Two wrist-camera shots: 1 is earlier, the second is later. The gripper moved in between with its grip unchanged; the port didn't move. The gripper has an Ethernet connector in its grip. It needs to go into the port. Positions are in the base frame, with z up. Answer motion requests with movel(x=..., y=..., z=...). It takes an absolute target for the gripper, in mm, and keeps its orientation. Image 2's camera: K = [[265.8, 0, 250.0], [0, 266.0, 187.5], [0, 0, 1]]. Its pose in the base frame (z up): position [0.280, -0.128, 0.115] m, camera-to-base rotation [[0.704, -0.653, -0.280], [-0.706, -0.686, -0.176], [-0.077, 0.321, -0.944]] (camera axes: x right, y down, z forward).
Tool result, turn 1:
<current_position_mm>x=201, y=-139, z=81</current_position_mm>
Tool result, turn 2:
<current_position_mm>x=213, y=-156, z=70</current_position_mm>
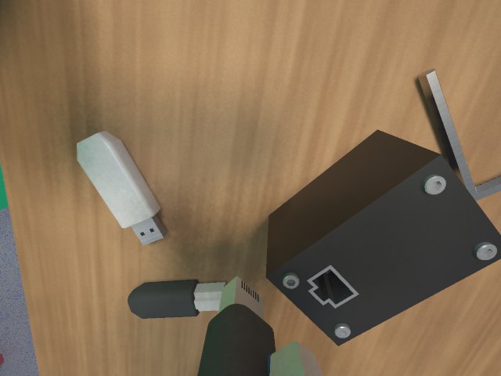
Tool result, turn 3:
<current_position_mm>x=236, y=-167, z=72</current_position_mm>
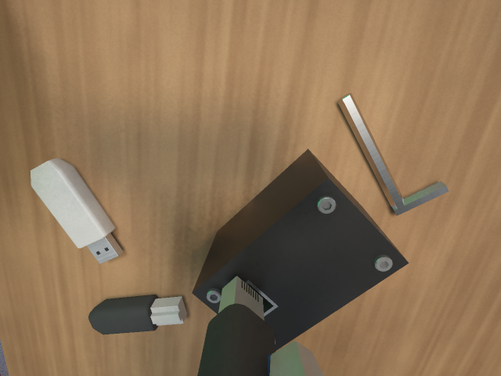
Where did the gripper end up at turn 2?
x=213, y=-156, z=70
